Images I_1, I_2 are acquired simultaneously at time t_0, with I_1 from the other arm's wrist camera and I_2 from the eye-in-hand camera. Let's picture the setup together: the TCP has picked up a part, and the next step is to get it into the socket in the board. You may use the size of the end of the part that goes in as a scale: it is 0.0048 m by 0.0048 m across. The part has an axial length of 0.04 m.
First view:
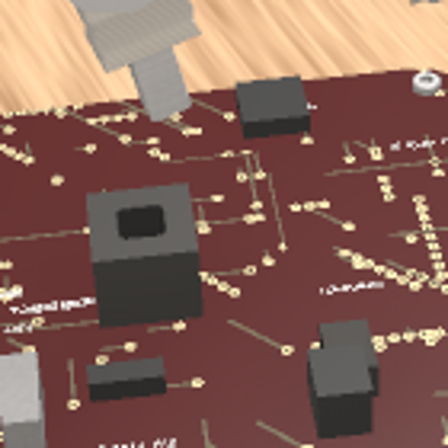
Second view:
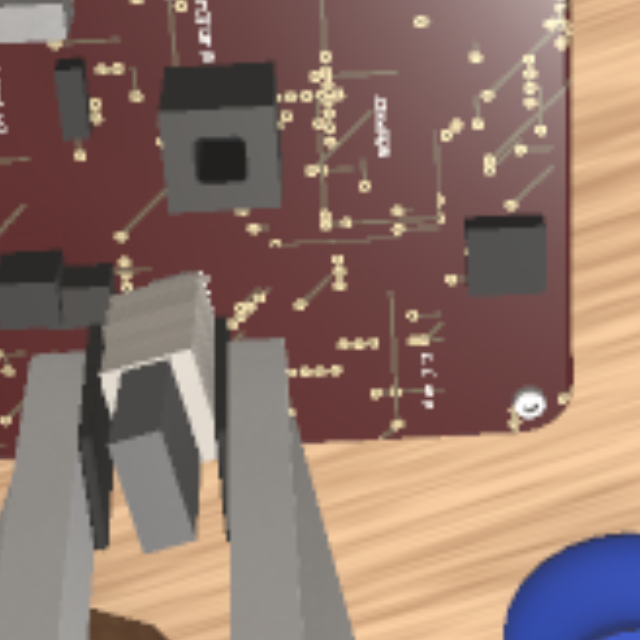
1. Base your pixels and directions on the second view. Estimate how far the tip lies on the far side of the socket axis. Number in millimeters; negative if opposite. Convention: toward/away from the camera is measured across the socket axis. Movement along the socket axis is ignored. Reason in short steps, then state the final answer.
The second view: tip at (176, 298), socket at (220, 160)
The first view: tip at (166, 104), socket at (141, 221)
Let g be the gap along the axis, d the offset away from the second view's camera, and s the offset to the right in the second view
s ≈ -3.3 mm
In the second view it looks 13.8 mm out along the axis: 0.49 g + 0.87 d + 0.01 s = 13.8
In the first view it looks 12.6 mm out along the axis: 0.76 g - 0.09 d + 0.64 s = 12.6
Solving: g = 19.9 mm, d = 4.7 mm
Final answer: +4.7
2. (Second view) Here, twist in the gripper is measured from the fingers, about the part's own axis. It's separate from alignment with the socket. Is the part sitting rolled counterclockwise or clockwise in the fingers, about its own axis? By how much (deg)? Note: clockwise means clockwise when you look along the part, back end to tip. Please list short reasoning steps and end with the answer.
Across its tip, its midline runs from (153, 304) to (199, 291)
Square in the fingers, that would run from (152, 299) to (200, 296)
So it's rolled about 12° counterclockwise
Final answer: Counterclockwise, 12°
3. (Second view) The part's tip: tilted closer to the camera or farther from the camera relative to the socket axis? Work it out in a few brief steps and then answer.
If it were straight, the part would be seen about 34° from end-on
It's seen about 22° from end-on
Its back end leans 34 - 22 = 12° closer to the camera, so its tip points farther from the camera
Final answer: Farther
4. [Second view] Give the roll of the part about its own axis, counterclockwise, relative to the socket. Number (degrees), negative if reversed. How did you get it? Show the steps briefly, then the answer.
Across its tip, its midline runs from (153, 304) to (199, 291)
Matched to the socket, that would run from (152, 299) to (200, 296)
So it's rolled about 12° counterclockwise
Final answer: +12
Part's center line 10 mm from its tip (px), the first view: (141, 32)
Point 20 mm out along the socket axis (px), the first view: (127, 86)
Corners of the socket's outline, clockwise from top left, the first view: (116, 209), (161, 204), (166, 234), (119, 239)
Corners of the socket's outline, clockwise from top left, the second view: (193, 139), (243, 136), (247, 181), (197, 184)
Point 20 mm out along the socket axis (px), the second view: (212, 261)
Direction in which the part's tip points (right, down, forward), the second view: [-0.01, -0.20, 0.98]
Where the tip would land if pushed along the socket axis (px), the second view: (187, 195)
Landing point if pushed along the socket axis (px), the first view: (178, 239)
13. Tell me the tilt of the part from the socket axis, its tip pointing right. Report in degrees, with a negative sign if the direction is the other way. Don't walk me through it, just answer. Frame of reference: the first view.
+12
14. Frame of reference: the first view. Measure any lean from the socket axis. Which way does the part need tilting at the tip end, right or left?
Left
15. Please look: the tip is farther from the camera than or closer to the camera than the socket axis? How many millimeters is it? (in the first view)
Closer, 3.9 mm
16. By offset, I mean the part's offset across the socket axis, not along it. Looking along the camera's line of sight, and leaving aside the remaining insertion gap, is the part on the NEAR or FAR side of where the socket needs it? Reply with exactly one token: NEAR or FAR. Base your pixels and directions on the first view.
NEAR
